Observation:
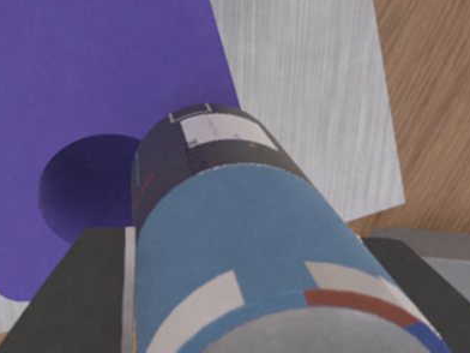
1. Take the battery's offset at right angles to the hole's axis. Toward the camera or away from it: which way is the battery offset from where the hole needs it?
Toward

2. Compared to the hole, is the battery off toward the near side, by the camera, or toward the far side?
Toward the near side, 8.3 mm.

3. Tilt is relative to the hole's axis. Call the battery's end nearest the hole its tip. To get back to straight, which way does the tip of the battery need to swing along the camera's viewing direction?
Toward the camera

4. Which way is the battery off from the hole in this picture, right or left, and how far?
Right, 23.2 mm
